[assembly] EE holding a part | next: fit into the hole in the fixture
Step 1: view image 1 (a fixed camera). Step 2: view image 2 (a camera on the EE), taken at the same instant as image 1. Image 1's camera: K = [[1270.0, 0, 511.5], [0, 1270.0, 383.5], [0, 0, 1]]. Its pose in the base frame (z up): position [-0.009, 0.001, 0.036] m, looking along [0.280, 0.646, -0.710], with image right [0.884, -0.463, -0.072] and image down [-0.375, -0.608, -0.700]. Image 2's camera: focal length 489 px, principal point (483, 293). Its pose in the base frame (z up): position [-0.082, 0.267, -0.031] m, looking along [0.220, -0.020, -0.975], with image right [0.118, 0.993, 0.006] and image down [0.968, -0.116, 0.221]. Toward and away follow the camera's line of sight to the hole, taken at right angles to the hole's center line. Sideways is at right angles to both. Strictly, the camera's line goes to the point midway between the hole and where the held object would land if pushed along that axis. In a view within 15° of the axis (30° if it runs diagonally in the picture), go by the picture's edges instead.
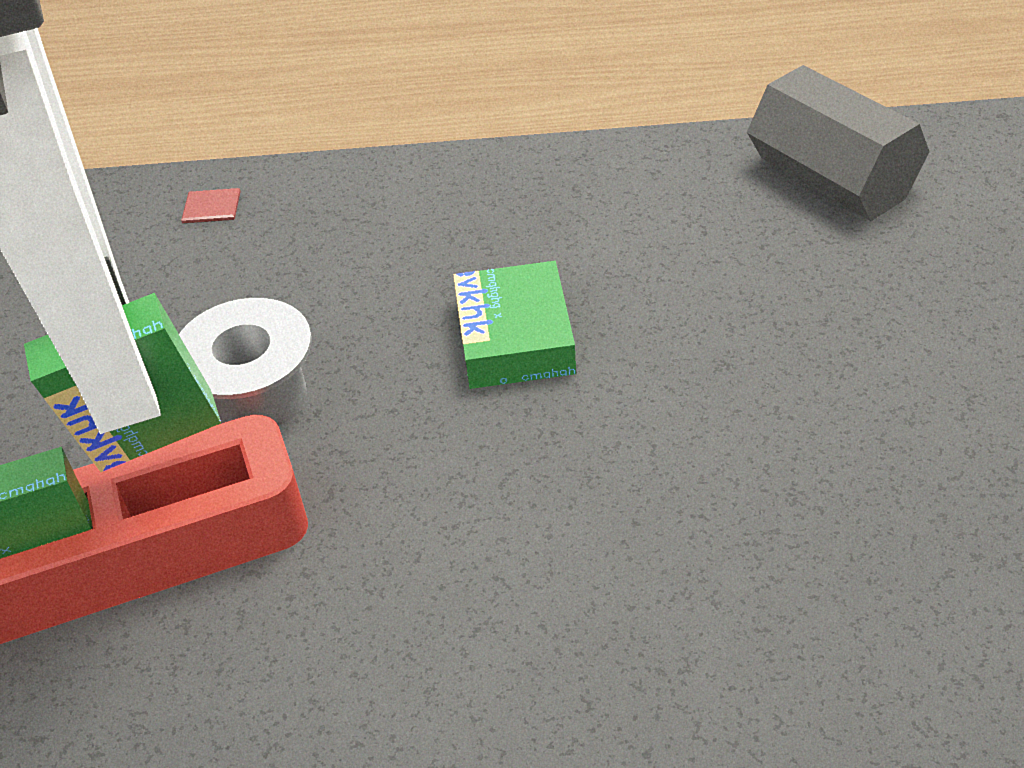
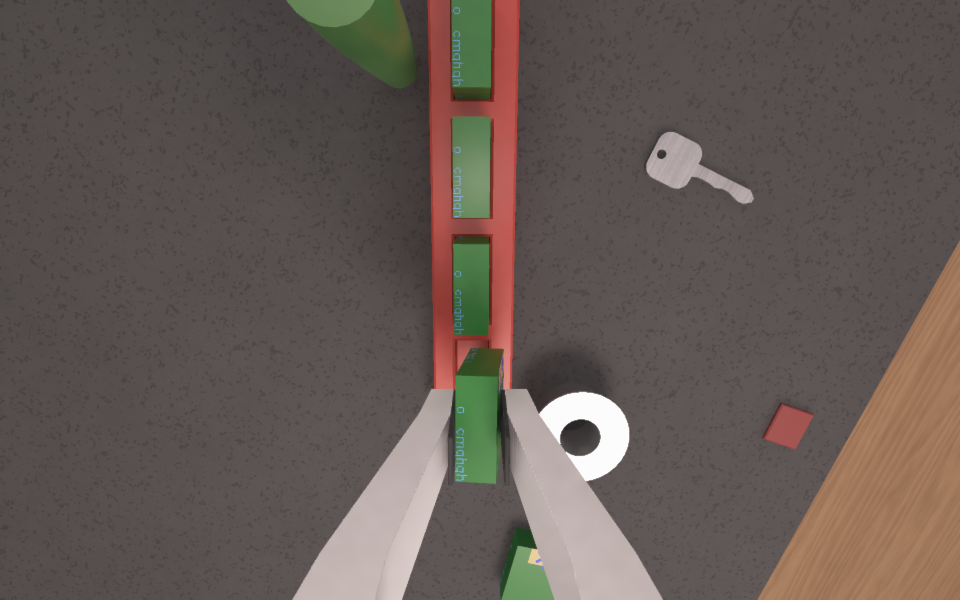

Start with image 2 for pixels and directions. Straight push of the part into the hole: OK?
No. Swing the part's rear end 6 degrees right and 7 degrees farther from the camera, pivoting on its leading end. Shift the part 6 mm left and 2 mm farther from the camera. Then slide it straight in.
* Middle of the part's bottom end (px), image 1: (156, 430)
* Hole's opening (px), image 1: (181, 478)
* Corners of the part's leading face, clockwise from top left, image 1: (92, 436), (210, 389), (221, 423), (100, 472)
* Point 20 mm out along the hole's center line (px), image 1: (162, 429)
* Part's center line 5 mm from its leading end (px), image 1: (149, 419)
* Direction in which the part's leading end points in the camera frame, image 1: [0.16, 0.59, 0.79]
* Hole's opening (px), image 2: (471, 381)
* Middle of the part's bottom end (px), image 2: (487, 390)
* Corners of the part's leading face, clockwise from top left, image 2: (471, 347), (504, 348), (502, 433), (470, 432)
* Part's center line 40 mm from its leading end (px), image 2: (476, 428)
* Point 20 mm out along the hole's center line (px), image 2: (471, 401)
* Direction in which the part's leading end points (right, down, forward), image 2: [0.09, -0.09, 0.99]
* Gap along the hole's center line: 14 mm
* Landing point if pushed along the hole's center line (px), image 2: (486, 376)
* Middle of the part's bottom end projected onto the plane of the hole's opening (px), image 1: (170, 465)
